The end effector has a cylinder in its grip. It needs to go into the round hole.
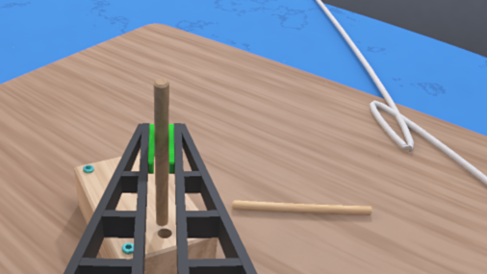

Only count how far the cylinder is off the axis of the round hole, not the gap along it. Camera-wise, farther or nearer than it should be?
Farther
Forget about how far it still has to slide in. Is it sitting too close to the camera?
No
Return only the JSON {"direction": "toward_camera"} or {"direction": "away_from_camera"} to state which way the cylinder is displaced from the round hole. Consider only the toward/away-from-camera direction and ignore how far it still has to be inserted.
{"direction": "away_from_camera"}
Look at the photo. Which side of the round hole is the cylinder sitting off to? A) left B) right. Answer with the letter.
A
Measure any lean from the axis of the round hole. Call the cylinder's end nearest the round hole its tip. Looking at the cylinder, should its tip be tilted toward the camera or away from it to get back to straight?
toward
